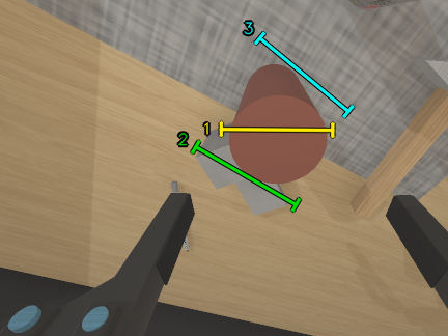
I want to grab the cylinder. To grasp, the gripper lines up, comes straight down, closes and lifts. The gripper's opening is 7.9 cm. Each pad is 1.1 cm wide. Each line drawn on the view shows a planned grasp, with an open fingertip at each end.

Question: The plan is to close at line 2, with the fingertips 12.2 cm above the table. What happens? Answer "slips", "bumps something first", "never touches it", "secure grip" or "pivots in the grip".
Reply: never touches it
